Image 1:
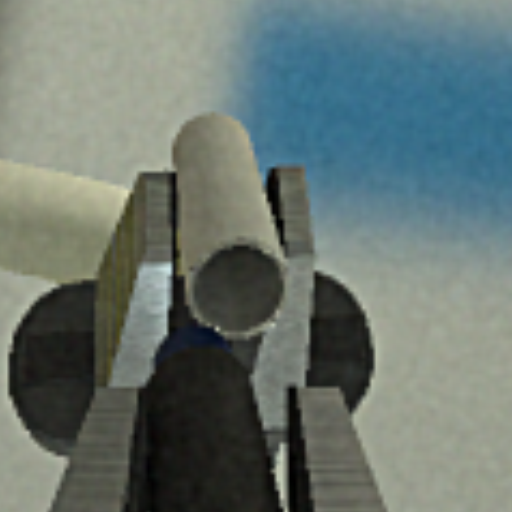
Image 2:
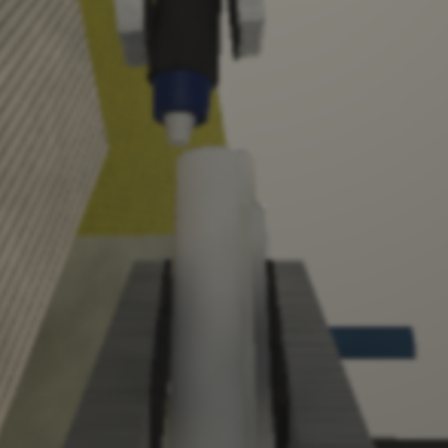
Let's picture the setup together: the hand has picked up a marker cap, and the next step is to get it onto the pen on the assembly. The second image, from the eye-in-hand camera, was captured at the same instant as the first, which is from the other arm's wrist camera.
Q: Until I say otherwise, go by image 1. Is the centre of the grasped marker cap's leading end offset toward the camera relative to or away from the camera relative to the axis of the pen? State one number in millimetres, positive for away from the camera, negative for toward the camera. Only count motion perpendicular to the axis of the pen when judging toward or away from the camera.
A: -6.0

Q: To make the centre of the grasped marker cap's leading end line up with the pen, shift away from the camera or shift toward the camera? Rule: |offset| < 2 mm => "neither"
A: Away

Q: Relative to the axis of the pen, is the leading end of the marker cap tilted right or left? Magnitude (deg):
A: Left, 2°

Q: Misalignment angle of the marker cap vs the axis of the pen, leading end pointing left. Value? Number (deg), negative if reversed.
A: +2

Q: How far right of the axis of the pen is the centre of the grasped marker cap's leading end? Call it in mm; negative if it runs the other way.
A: +9.3

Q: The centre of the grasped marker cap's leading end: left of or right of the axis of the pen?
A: Right

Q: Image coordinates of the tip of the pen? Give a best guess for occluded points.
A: [189, 341]

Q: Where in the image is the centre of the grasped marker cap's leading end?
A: [238, 289]

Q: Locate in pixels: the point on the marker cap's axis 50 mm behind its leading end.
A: [211, 152]

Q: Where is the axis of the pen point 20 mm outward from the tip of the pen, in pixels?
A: [178, 271]

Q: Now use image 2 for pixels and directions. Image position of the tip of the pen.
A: [178, 143]

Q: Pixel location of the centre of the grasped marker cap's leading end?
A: [216, 158]

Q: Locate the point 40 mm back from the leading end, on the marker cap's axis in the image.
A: [215, 398]

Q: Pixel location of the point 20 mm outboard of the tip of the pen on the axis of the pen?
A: [170, 253]

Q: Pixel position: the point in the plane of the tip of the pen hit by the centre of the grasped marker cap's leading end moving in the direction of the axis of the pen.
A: [216, 156]

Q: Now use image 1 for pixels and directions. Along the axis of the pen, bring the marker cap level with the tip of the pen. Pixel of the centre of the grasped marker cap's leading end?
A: [239, 290]
